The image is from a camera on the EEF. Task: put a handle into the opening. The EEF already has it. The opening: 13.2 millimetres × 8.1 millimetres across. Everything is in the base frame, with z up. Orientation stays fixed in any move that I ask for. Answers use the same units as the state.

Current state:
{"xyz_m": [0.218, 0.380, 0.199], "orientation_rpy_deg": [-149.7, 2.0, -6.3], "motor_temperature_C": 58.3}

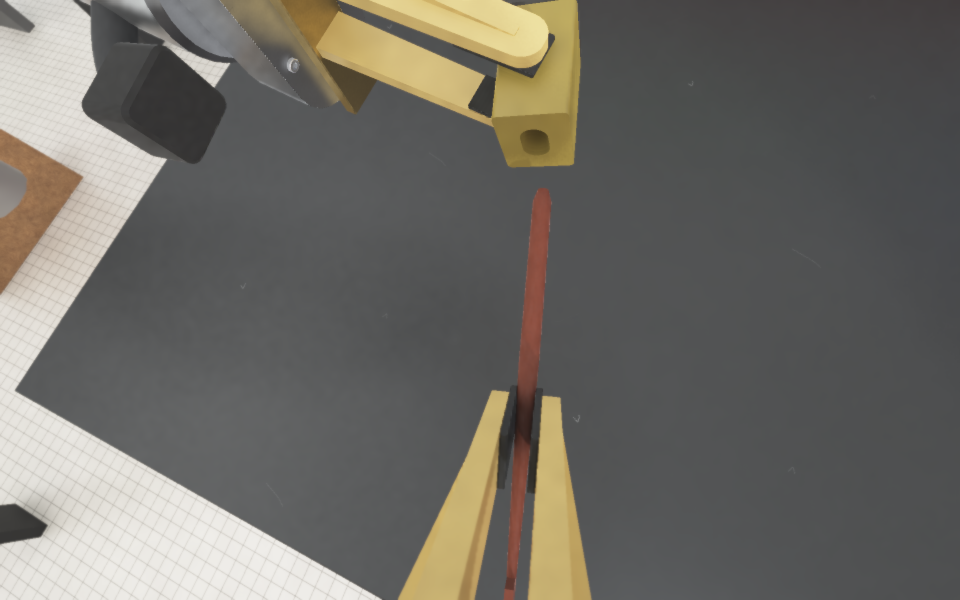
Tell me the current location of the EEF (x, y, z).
[0.218, 0.380, 0.199]
